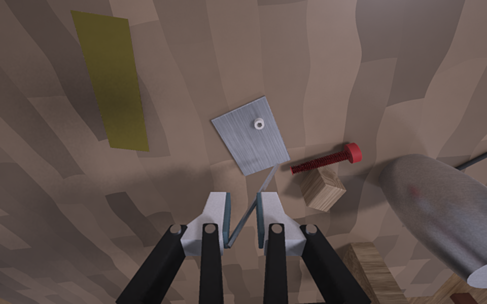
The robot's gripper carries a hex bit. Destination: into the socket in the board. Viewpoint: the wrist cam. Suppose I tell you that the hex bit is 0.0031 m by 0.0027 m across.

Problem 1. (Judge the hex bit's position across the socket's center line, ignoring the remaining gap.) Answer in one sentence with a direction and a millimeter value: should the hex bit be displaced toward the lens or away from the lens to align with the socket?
It should be displaced 27.4 mm toward the lens.
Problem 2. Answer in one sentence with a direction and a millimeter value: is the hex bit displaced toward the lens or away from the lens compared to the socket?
It is displaced 27.4 mm away from the lens.
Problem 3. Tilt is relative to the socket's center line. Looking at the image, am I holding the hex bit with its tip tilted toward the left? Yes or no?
No
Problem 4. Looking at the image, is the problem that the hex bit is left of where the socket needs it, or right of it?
It's right of it.
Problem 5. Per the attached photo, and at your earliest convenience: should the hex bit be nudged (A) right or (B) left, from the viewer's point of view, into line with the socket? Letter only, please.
B
